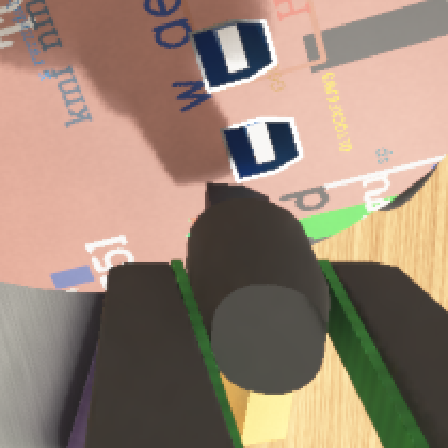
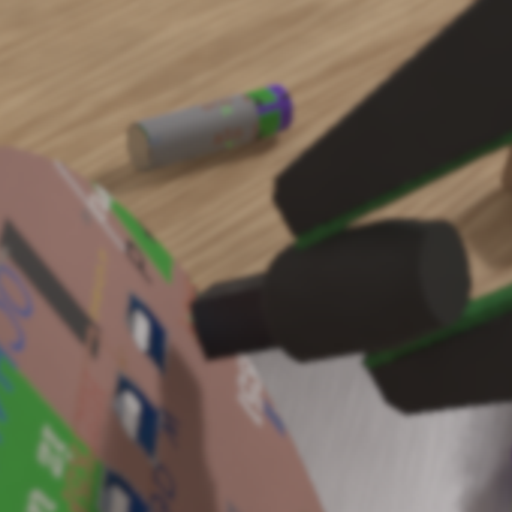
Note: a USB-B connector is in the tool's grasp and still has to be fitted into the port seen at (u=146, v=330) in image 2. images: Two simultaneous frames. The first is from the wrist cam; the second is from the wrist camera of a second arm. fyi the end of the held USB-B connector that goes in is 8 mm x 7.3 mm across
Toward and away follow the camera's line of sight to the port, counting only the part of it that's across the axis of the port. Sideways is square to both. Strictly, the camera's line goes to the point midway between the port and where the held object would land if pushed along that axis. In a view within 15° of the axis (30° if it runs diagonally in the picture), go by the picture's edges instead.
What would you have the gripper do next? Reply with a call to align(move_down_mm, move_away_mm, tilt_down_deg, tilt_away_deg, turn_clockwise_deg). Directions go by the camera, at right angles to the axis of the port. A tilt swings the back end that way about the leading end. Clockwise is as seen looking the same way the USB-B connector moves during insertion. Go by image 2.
align(-2.3, -7.4, -12, 17, -20)
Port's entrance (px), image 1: (262, 146)
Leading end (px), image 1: (234, 214)
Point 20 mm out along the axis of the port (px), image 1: (312, 265)
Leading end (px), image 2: (209, 320)
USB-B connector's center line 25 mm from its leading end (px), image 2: (404, 280)
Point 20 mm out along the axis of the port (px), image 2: (303, 250)
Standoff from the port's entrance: 5 mm
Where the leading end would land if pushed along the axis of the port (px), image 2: (176, 337)
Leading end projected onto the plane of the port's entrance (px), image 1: (226, 188)
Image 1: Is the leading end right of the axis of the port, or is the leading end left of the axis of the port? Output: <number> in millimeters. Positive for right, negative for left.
-6
